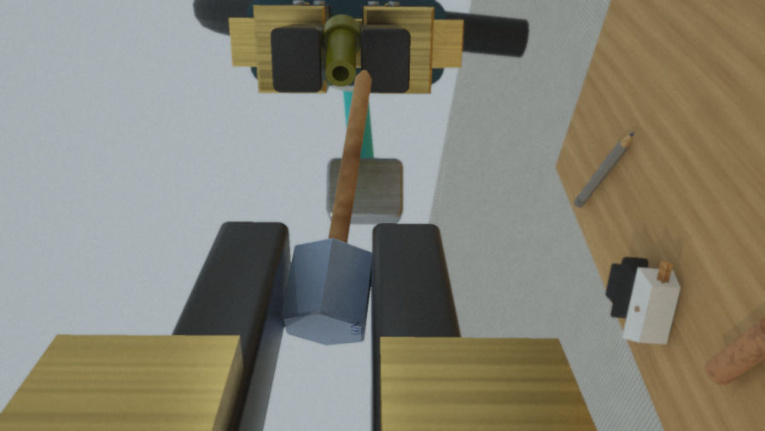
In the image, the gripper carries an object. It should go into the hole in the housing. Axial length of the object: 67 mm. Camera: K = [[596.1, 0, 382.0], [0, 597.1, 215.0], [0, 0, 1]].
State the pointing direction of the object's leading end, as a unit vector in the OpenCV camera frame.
[0.10, -0.85, 0.52]
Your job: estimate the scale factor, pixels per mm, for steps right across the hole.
3.8
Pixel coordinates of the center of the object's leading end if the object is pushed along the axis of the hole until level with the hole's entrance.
(364, 50)
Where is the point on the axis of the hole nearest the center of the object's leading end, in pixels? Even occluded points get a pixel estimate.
(339, 96)
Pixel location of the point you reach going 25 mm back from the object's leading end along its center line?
(351, 153)
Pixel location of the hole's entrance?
(340, 73)
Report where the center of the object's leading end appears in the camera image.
(364, 72)
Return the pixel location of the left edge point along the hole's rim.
(331, 73)
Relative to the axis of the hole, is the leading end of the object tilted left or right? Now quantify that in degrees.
right, 7 degrees
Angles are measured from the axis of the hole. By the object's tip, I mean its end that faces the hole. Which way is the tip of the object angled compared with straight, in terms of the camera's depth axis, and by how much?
Toward the camera, 16°
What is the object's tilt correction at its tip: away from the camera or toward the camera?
The tip needs 16° away from the camera.
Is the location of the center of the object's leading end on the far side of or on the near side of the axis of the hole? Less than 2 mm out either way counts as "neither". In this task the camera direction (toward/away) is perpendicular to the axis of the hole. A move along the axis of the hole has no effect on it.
near side
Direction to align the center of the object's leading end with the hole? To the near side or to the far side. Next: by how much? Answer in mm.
far side, 6.9 mm
